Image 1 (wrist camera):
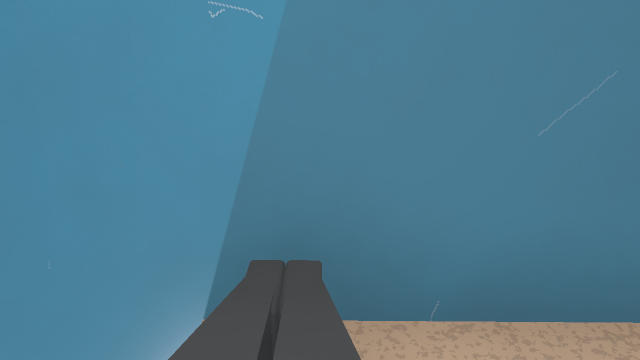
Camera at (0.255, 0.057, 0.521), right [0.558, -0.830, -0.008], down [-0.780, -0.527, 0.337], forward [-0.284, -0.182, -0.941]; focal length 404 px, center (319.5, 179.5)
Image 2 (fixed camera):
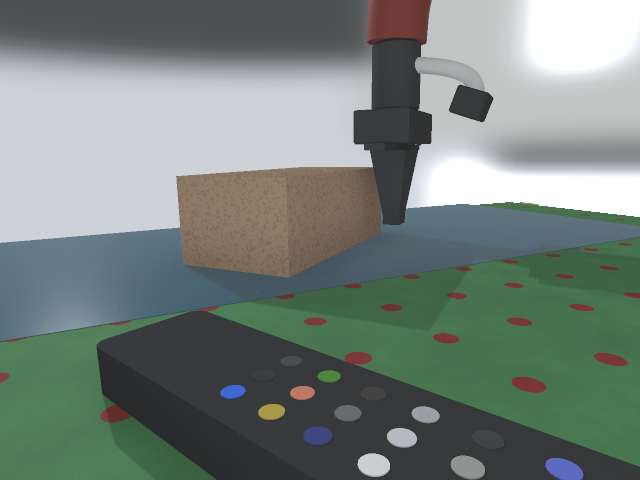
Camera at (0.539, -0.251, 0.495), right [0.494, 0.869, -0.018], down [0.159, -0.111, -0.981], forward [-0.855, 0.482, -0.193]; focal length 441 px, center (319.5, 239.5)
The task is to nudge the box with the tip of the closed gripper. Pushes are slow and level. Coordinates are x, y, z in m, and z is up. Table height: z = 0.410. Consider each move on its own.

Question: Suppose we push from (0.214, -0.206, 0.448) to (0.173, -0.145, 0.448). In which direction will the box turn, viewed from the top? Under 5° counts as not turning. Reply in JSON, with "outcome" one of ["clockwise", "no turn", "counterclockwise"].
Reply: {"outcome": "clockwise"}

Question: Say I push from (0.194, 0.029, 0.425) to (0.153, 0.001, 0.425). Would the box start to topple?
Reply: No.

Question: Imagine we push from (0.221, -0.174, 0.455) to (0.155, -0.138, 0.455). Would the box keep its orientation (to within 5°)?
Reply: No
